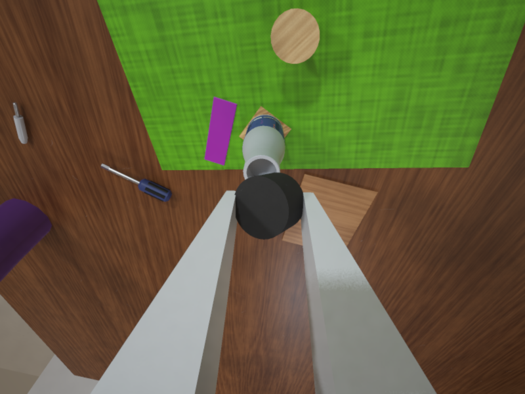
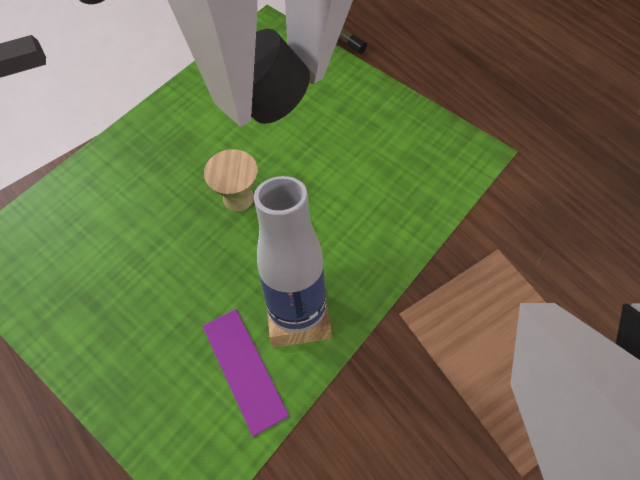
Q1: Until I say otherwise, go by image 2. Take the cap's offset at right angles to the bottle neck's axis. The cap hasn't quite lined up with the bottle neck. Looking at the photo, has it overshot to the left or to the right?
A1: It has overshot to the right.
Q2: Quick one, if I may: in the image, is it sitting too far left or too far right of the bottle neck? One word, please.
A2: right
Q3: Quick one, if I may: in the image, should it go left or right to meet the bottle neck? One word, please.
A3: left
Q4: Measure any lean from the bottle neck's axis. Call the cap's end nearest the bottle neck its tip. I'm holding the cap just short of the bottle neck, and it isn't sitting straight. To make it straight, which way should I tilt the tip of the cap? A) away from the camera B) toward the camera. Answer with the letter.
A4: B
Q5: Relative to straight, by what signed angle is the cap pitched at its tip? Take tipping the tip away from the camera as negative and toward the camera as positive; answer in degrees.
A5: -5°
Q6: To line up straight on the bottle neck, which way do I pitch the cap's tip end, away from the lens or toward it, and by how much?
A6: Toward the lens, 5°
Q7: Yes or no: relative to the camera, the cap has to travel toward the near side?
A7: Yes
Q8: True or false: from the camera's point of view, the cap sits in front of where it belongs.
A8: False
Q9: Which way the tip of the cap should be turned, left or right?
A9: It should be turned to the left.
